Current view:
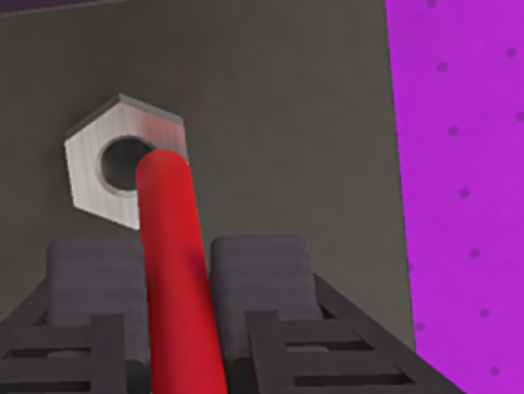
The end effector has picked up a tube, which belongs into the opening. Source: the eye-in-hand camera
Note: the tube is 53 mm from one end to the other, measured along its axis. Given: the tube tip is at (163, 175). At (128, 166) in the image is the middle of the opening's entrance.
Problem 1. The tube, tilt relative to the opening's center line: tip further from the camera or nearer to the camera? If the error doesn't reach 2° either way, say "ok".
ok
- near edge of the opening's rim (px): (126, 140)
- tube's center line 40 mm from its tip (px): (185, 361)
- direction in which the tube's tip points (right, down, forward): [-0.02, -0.24, 0.97]
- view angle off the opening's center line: 23°
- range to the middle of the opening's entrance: 16.6 cm
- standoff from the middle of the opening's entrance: 0.2 cm
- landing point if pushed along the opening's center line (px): (162, 169)
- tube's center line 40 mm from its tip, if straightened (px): (185, 362)
